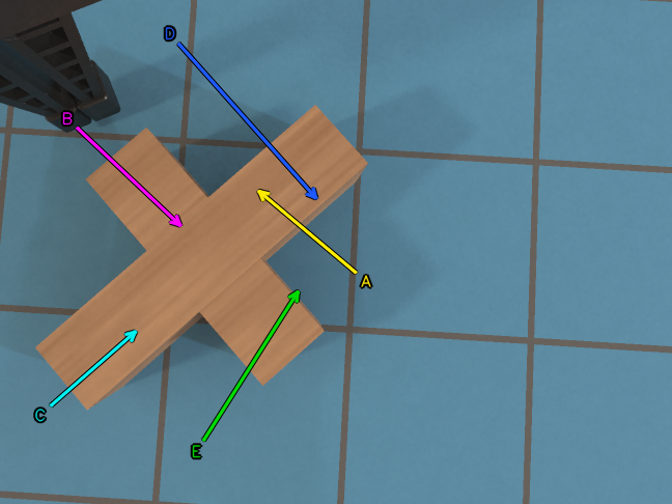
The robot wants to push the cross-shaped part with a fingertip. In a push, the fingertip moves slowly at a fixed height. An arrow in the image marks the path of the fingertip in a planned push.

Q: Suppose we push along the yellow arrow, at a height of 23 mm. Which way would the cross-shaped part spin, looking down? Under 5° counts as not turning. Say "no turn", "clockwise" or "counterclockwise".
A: counterclockwise
